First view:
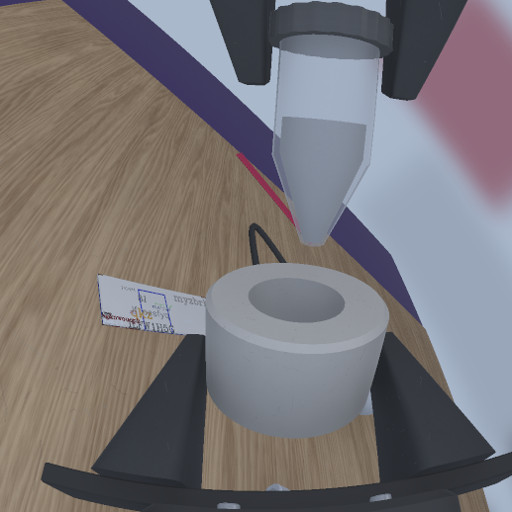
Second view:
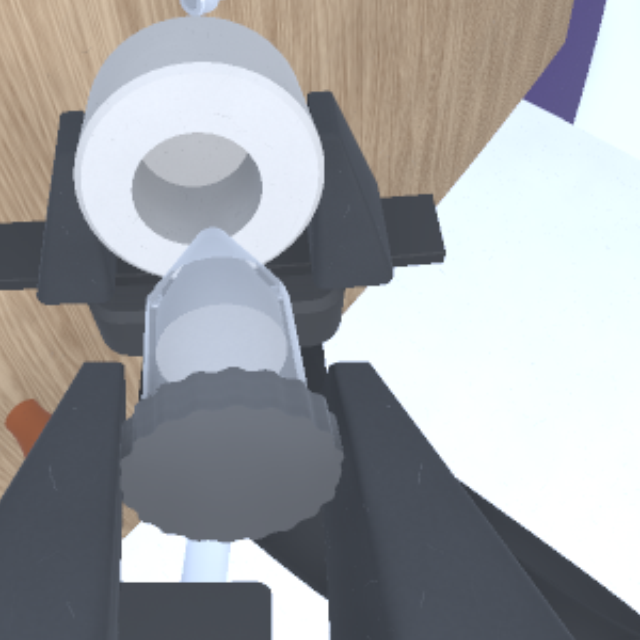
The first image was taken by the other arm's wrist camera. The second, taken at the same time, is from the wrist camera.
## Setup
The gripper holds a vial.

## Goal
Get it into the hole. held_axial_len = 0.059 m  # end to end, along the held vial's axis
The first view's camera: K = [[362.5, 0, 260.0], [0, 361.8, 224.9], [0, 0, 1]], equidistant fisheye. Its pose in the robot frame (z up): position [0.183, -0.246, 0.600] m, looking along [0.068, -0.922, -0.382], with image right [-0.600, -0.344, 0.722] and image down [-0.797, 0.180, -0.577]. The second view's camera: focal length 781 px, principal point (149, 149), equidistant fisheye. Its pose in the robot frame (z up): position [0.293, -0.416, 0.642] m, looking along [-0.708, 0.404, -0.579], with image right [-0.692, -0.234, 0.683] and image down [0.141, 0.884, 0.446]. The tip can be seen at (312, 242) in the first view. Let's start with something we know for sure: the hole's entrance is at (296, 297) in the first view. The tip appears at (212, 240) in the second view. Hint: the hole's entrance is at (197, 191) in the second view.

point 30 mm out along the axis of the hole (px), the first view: (307, 196)
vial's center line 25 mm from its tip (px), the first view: (321, 150)
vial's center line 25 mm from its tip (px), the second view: (219, 323)
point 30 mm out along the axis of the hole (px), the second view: (201, 273)
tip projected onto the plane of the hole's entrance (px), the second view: (208, 195)
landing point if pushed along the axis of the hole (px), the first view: (305, 299)
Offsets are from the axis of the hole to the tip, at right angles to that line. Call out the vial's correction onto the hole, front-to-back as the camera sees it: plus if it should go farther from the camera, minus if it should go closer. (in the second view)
-1 mm
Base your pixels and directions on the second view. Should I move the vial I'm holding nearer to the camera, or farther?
I should move it nearer.
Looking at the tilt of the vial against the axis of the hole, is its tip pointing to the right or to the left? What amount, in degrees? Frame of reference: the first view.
0 degrees
